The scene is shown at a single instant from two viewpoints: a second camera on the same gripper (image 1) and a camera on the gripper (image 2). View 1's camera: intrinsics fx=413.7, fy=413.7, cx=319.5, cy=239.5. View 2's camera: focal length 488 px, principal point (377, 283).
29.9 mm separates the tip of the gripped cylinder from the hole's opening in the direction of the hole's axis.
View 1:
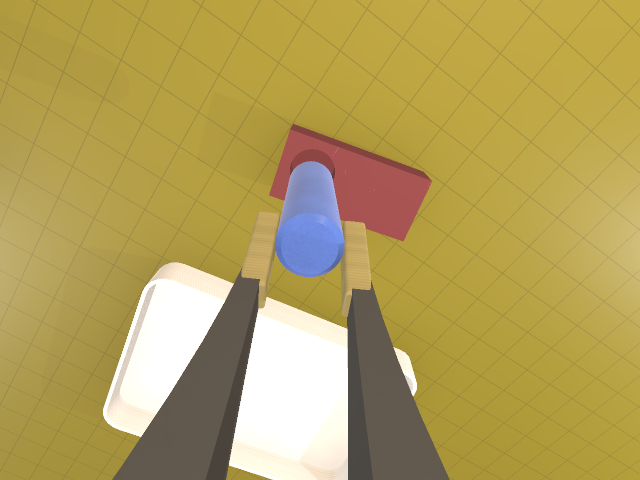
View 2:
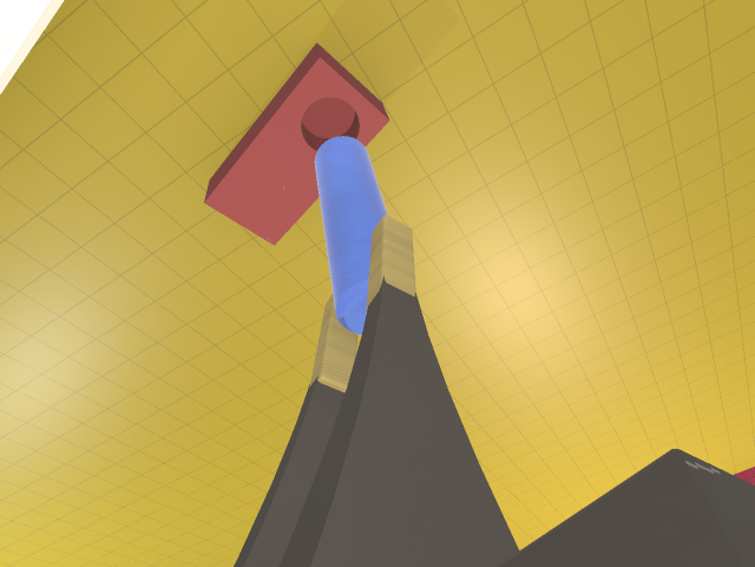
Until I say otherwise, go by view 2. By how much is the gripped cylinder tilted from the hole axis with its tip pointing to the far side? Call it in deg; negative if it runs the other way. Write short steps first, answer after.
Tip at (341, 159)
50 mm back along its center line: (358, 235)
If it were straight, that would be at (356, 230)
The difference has a component of 5.2 px to the far side
At about 2.64 px/mm, that's 5.2 / 2.64 = 2.0 mm
Its tail end leans asin(2.0 / 50) = 2° that way, so its tip points to the near side
=> -2
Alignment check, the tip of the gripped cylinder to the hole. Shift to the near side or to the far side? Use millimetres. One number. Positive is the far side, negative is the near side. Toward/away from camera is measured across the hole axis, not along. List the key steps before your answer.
View 2: tip at (341, 159), hole at (330, 126)
View 1: tip at (311, 182), hole at (312, 171)
Let g be the gap along the axis, d the offset away from view 2's camera, and s the offset to the right in view 2
s ≈ 1.8 mm
In view 2 it looks 12.6 mm out along the axis: 0.38 g + 0.93 d - 0.01 s = 12.6
In view 1 it looks 5.0 mm out along the axis: 0.24 g - 0.61 d - 0.76 s = 5.0
Solving: g = 29.9 mm, d = 1.3 mm
=> -1.3
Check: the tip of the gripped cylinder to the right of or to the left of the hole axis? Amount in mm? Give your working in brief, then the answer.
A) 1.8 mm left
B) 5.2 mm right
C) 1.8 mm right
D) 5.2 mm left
Tip at (341, 159), hole at (330, 126)
Gap along the axis ≈ 29.9 mm
Pushed straight in, it lands at (335, 129)
Its miss has a component of 4.2 px right
Scale that way ≈ 2.29 px/mm
Offset = 4.2 / 2.29 = 1.8 mm
=> C
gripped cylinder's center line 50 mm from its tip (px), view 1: (310, 213)
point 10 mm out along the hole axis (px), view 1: (311, 176)
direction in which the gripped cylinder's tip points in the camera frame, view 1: [-0.02, -0.37, 0.93]
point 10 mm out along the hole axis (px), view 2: (332, 136)
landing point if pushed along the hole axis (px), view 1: (312, 167)
